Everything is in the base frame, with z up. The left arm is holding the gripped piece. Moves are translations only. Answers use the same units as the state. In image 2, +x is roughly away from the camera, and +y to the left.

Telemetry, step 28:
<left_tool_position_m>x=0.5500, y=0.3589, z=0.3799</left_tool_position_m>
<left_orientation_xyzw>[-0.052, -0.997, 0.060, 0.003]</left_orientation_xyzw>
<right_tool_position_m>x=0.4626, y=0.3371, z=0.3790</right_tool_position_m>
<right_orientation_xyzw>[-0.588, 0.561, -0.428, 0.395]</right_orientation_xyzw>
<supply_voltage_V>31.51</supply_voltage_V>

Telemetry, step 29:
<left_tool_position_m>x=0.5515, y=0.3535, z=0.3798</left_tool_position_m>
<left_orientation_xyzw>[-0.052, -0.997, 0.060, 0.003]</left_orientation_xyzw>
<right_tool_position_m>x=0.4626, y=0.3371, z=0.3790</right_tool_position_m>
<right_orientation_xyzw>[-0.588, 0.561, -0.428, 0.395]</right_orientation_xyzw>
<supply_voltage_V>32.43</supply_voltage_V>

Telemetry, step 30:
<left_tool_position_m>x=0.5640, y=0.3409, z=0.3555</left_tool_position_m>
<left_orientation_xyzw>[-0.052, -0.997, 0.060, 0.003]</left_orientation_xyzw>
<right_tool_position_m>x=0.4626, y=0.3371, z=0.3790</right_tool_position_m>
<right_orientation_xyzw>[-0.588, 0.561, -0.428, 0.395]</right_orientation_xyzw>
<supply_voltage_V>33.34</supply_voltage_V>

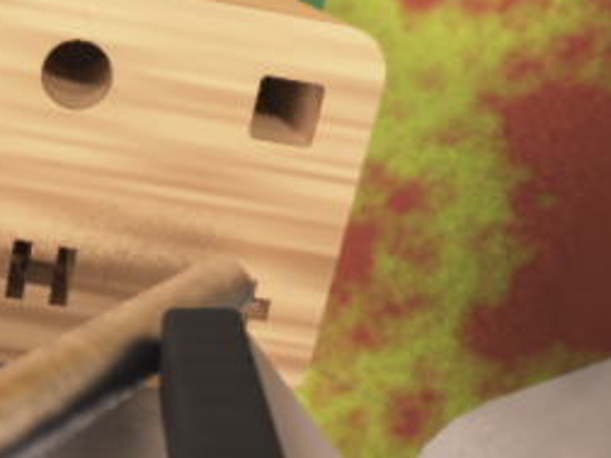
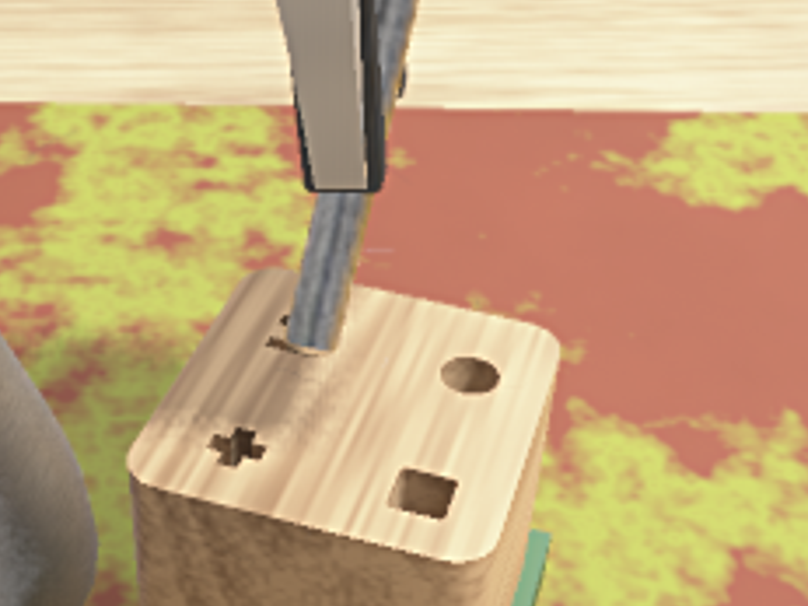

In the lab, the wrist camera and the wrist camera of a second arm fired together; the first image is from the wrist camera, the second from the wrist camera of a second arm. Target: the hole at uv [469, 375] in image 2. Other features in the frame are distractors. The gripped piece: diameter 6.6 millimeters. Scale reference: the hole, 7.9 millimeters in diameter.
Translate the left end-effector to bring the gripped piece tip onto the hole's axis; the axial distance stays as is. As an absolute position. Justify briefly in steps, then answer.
Now at x=0.5640, y=0.3409, z=0.3555
Move by x=0.0131, y=-0.0208, z=0.0000
x: 0.5640 + 0.0131 = 0.5771
y: 0.3409 - 0.0208 = 0.3201
z: 0.3555 + 0.0000 = 0.3555
Answer: x=0.5771, y=0.3201, z=0.3555
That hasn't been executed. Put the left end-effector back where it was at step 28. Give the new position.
x=0.5500, y=0.3589, z=0.3799
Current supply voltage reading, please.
33.34 V
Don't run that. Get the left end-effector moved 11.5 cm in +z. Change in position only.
x=0.0000, y=0.0000, z=0.1150
